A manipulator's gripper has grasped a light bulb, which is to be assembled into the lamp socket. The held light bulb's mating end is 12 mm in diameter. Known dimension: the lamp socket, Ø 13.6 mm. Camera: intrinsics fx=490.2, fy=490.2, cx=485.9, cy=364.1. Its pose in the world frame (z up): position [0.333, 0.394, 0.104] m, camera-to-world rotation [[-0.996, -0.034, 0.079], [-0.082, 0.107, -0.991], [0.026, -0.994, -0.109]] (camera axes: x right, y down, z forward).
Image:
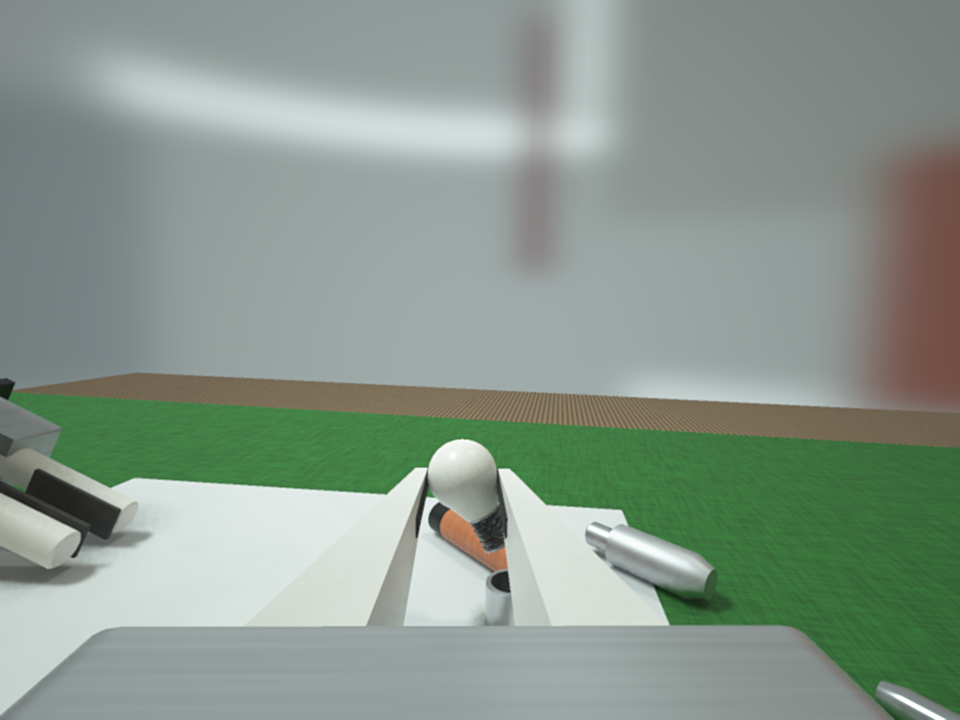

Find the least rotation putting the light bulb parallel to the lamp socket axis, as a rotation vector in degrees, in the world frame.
[-2, -31, 0]
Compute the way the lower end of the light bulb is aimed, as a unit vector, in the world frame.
[-0.51, 0.03, -0.86]
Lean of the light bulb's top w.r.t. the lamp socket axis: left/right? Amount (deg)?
30° left
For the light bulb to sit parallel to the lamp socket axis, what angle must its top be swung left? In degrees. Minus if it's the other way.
-30
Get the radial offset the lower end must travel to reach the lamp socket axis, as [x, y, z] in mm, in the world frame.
[-3.9, 0.4, 0.0]
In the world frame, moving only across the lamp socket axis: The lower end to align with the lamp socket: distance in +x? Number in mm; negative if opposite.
-4
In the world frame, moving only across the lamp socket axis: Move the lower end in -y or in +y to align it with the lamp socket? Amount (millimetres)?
0 mm
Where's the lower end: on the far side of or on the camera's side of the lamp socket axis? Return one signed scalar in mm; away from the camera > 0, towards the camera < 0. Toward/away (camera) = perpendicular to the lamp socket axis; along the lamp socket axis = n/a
0
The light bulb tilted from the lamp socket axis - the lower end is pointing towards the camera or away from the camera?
towards
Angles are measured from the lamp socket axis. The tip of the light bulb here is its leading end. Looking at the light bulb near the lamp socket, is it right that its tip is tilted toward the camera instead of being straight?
Yes
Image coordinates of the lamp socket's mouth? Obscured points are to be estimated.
(510, 581)
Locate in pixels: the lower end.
(500, 542)
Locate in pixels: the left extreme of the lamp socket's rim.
(490, 580)
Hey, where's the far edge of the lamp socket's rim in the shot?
(511, 570)
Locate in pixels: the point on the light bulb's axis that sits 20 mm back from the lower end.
(471, 490)
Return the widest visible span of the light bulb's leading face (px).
35
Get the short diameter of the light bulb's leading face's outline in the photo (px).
12
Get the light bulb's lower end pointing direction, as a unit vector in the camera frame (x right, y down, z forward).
[0.48, 0.88, 0.02]
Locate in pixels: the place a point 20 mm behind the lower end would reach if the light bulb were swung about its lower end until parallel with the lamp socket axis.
(502, 484)
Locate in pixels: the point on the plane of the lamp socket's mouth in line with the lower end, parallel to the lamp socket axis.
(499, 580)
